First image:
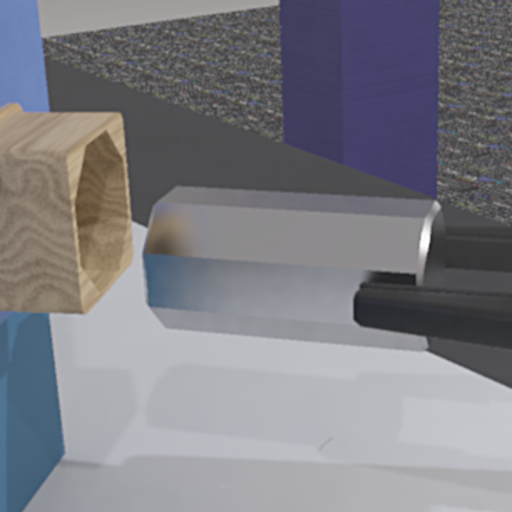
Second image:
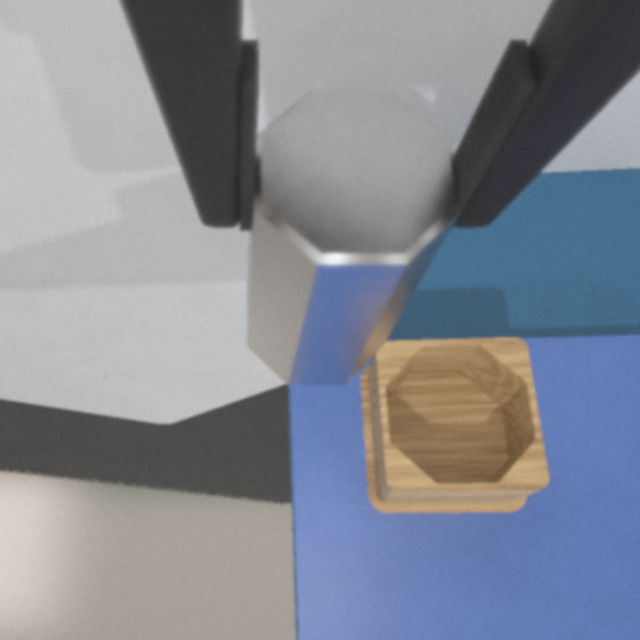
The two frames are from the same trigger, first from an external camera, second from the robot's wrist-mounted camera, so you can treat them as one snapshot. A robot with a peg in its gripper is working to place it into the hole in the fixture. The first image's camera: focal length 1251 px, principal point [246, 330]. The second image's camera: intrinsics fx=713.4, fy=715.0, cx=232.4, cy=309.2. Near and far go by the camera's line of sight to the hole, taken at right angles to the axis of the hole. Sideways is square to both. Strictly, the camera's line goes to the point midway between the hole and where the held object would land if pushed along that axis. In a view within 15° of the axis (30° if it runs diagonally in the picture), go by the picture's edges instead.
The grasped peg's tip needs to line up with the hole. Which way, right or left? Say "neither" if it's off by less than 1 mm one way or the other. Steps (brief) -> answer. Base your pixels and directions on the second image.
Tip at [312, 322], hole at [458, 411]
Gap along the axis ≈ 3.2 mm
Pushed straight in, it lands at [312, 326]
Its miss has a component of 165.7 px left
Scale that way ≈ 4.33 px/mm
Offset = 165.7 / 4.33 = 38.3 mm
So: right
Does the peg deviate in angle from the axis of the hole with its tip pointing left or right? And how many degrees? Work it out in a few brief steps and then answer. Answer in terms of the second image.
Tip at [312, 322]
50 mm back along its center line: [342, 217]
If it were straight, that would be at [316, 220]
The difference has a component of 22.8 px right
At about 5.66 px/mm, that's 22.8 / 5.66 = 4.0 mm
Its tail end leans asin(4.0 / 50) = 5° that way, so its tip points left
So: left, 5°
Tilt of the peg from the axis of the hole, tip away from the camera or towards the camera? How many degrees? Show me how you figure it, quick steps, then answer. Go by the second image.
Tip at [312, 322]
50 mm back along its center line: [342, 217]
If it were straight, that would be at [316, 220]
The difference has a component of 10.3 px away from the camera
At about 5.1 px/mm, that's 10.3 / 5.1 = 2.0 mm
Its tail end leans asin(2.0 / 50) = 2° that way, so its tip points towards the camera
So: towards, 2°
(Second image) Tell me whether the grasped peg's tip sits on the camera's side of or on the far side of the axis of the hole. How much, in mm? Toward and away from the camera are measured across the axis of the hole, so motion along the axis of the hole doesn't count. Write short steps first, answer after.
The second image: tip at [312, 322], hole at [458, 411]
The first image: tip at [166, 257], hole at [103, 211]
Let g be the gap along the axis, d the offset away from the second image's camera, and s the offset to the right in the second image
s ≈ -38.3 mm
In the second image it looks -4.8 mm out along the axis: 0.31 g + 0.89 d + 0.33 s = -4.8
In the first image it looks 15.5 mm out along the axis: 0.94 g - 0.03 d - 0.33 s = 15.5
Solving: g = 3.3 mm, d = 7.7 mm
So: far side, 7.7 mm
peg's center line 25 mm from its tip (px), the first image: [265, 264]
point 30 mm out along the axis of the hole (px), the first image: [240, 214]
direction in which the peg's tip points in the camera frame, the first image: [-0.95, -0.09, 0.30]
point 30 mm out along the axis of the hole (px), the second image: [490, 373]
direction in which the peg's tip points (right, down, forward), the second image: [0.00, 0.38, 0.92]
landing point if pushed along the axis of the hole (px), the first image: [154, 256]
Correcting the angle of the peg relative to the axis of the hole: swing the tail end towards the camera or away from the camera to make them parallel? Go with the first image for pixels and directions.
away
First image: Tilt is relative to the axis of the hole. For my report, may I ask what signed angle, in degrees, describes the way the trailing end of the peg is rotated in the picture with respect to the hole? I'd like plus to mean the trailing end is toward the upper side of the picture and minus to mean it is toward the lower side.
-2°
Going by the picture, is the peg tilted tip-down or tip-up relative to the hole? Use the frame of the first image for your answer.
tip-up
